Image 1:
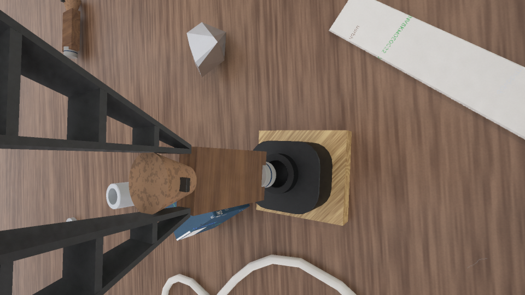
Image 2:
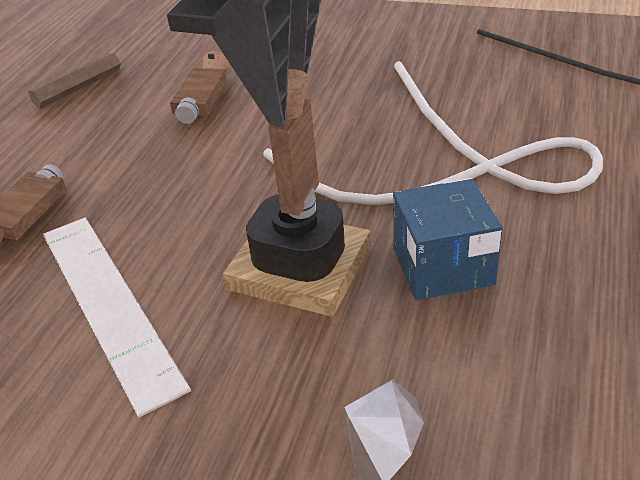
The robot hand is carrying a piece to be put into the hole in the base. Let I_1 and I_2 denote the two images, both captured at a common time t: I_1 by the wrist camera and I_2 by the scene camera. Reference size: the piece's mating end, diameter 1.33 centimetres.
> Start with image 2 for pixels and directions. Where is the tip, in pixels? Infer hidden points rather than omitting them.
(301, 209)
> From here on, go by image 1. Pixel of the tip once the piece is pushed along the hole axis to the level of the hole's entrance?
(268, 174)
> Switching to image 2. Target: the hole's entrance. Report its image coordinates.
(293, 213)
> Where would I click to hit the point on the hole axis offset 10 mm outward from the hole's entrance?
(291, 196)
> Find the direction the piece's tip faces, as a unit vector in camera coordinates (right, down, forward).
[0.07, 0.74, 0.67]
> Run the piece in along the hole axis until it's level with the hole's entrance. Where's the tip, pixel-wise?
(302, 214)
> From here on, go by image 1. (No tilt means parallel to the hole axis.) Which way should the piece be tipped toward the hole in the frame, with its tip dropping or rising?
rising
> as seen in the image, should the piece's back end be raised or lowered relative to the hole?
it should be lowered.
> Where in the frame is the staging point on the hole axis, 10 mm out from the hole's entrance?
(265, 175)
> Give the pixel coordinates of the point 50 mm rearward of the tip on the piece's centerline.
(190, 179)
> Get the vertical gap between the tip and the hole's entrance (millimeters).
3 mm
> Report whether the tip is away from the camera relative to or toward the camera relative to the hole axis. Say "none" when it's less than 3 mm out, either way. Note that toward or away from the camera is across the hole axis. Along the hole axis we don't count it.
Away
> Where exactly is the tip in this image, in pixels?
(265, 174)
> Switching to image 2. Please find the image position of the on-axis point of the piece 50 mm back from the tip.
(290, 117)
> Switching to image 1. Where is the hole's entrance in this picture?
(275, 173)
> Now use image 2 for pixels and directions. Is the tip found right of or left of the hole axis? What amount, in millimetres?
Right, 4 mm
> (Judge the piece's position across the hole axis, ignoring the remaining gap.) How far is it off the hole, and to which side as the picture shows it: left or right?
4 mm to the right
